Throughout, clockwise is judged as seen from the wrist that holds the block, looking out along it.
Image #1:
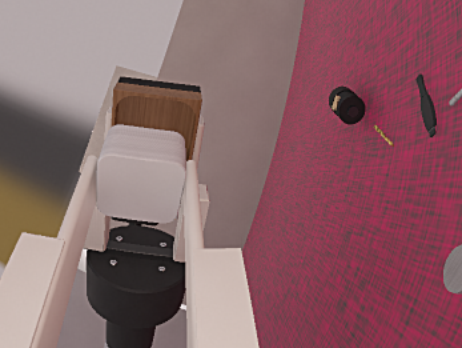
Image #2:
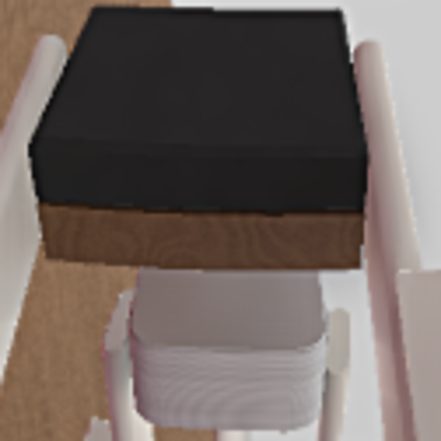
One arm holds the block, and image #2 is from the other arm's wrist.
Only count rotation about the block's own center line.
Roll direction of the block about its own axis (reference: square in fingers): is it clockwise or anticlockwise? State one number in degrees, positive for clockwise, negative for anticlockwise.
6

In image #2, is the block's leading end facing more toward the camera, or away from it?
Toward

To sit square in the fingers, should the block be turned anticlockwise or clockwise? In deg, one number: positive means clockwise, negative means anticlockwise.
-6
